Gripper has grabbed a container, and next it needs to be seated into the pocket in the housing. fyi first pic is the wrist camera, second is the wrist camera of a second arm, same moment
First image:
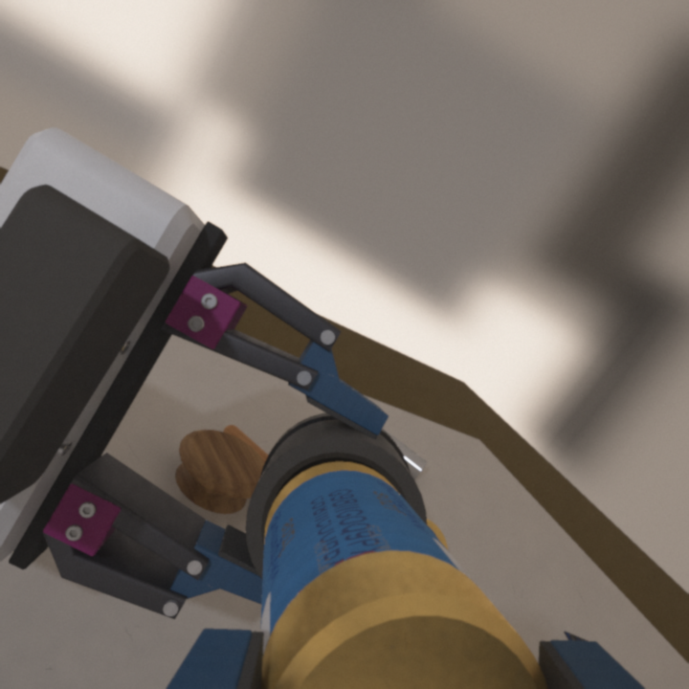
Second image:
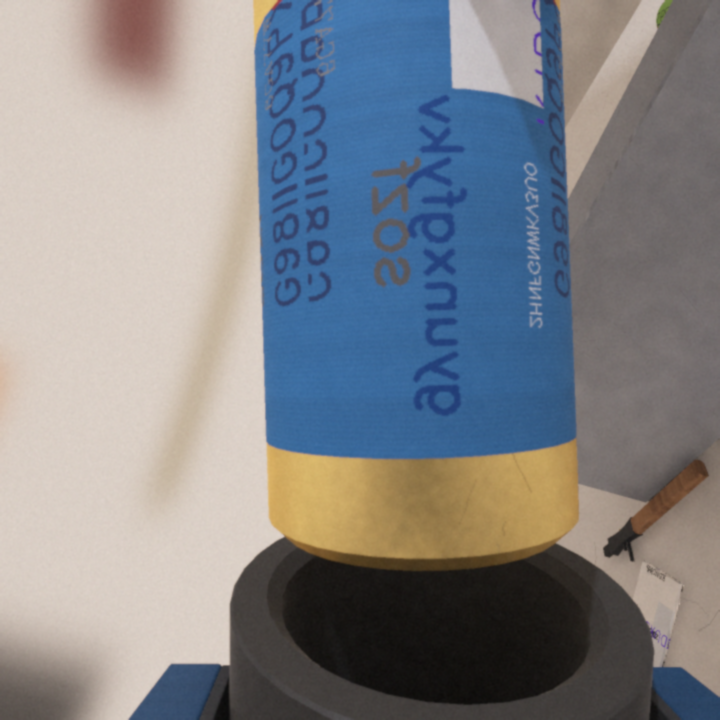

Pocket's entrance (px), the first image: (336, 527)
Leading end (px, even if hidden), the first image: (337, 531)
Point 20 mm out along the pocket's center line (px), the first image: (337, 554)
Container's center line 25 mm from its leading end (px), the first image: (350, 570)
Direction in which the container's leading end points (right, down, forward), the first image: [-0.14, 0.00, 0.99]
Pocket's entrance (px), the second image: (430, 584)
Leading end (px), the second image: (419, 518)
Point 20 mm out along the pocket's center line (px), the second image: (435, 448)
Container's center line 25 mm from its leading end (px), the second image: (413, 339)
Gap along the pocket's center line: 10.2 mm
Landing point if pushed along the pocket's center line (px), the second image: (417, 588)
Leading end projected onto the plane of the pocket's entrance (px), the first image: (336, 519)
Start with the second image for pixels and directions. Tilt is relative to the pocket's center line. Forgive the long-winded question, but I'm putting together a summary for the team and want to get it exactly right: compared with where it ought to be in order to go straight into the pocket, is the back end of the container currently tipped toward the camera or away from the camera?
Away
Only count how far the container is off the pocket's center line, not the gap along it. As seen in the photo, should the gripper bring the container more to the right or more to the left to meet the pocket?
It should bring it more to the right.
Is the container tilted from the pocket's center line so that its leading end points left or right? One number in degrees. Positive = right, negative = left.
4
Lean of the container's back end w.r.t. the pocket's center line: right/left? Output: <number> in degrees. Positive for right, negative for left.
-4
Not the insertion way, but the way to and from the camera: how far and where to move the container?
1.6 mm farther from the camera
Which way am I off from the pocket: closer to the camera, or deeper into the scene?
Closer to the camera.
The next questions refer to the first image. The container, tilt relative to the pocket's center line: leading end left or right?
Left
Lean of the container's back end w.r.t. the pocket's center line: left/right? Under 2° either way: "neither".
Right
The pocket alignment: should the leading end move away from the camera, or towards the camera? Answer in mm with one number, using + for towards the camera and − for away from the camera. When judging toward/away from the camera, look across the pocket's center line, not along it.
-2.5
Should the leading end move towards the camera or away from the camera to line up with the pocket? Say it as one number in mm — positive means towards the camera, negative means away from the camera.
-2.5
